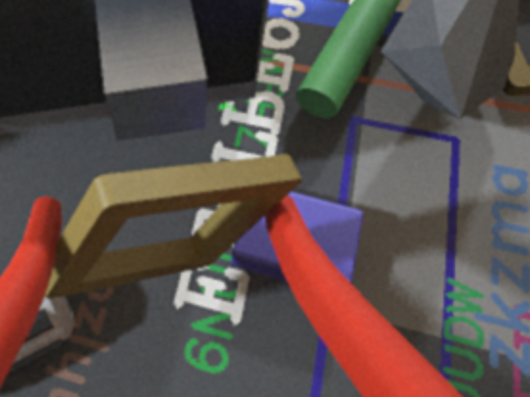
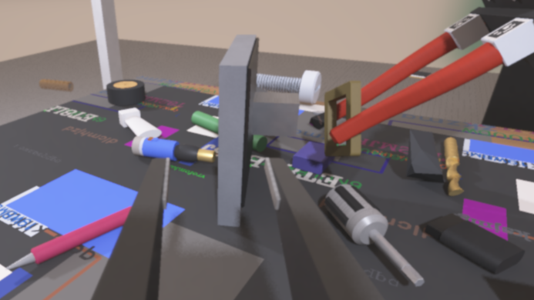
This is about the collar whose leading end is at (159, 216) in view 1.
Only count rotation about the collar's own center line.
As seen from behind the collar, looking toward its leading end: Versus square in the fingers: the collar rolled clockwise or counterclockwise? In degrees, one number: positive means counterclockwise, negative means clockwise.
-22
